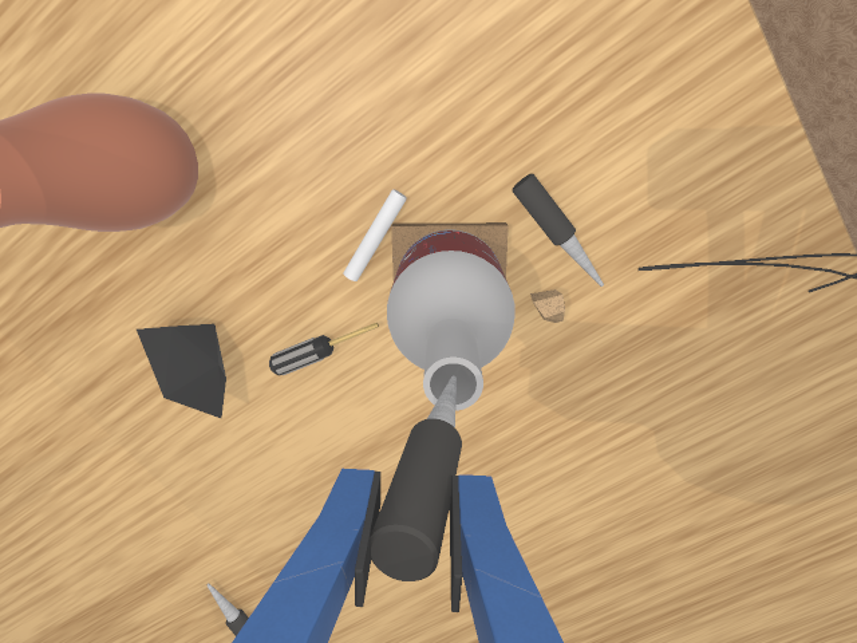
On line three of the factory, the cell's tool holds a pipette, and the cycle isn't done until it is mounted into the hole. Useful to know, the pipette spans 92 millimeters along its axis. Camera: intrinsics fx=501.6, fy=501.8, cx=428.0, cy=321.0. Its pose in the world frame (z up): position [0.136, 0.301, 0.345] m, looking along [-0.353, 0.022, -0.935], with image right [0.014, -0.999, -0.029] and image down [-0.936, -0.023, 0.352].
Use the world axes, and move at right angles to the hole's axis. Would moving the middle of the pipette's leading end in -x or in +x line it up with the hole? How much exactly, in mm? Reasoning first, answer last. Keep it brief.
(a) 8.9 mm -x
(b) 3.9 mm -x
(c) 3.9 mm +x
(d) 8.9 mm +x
Move right ≈ -0.4 mm, along [0.07, -1.00, 0.00]
Move away from the camera ≈ 3.9 mm, along [-1.00, -0.07, 0.00]
x: -0.4 × 0.07 + 3.9 × -1.0 = -3.9 mm
Answer: b
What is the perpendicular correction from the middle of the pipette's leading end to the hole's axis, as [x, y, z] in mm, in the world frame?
[-3.9, 0.1, 0.0]
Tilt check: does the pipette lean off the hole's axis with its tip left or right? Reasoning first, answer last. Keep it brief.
Tip at (453, 378)
50 mm back along its center line: (432, 452)
If it were straight, that would be at (456, 452)
The difference has a component of 24.5 px left
At about 3.23 px/mm, that's 24.5 / 3.23 = 7.6 mm
Its rear end leans asin(7.6 / 50) = 9° that way, so its tip points right
Answer: Right
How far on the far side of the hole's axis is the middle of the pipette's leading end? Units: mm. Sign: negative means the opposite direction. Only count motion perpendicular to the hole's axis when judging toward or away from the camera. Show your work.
Tip at (453, 378), hole at (453, 384)
Gap along the axis ≈ 2.3 mm
Pushed straight in, it lands at (453, 375)
Its miss has a component of 8.6 px towards the camera
Scale that way ≈ 2.2 px/mm
Offset = 8.6 / 2.2 = 3.9 mm
Answer: -3.9
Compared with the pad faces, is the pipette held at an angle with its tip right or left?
Right
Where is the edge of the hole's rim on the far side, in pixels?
(454, 404)
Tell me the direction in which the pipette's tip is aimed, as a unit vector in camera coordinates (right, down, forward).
[0.18, -0.35, 0.92]
